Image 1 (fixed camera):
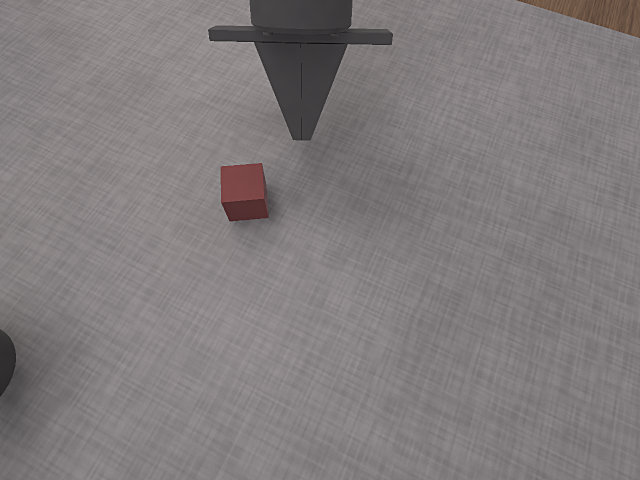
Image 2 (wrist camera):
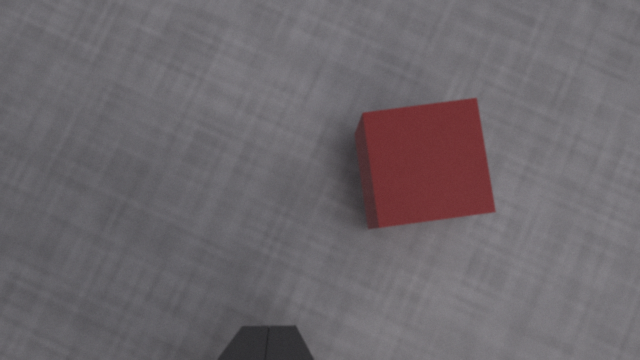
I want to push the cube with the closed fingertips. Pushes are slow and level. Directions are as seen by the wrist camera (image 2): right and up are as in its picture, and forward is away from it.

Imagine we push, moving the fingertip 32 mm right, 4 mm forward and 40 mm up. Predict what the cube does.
It slides along with almost no turn.

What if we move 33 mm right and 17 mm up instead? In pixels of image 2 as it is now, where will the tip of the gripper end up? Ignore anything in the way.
[422, 270]
